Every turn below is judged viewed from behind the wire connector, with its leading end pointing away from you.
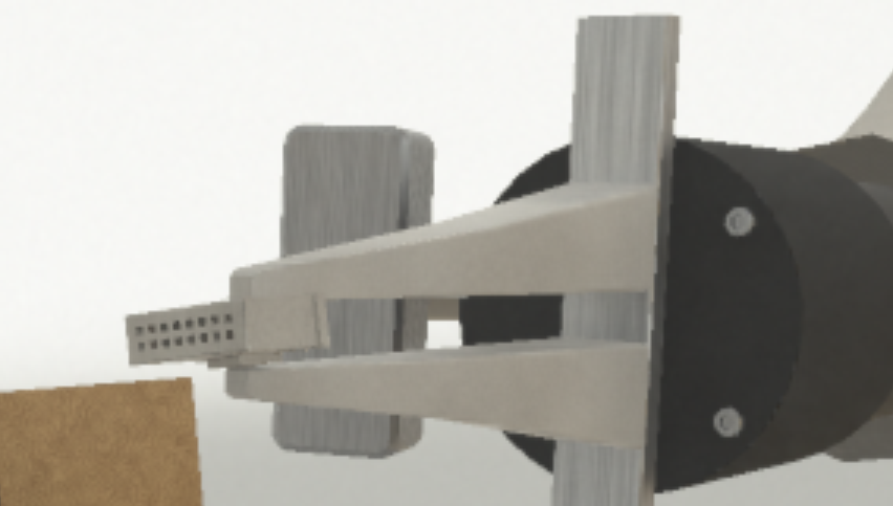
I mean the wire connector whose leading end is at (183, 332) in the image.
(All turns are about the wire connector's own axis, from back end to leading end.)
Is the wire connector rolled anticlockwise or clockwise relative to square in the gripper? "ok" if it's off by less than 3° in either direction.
Clockwise
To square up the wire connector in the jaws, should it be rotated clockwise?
No
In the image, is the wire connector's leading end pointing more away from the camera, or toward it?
Toward
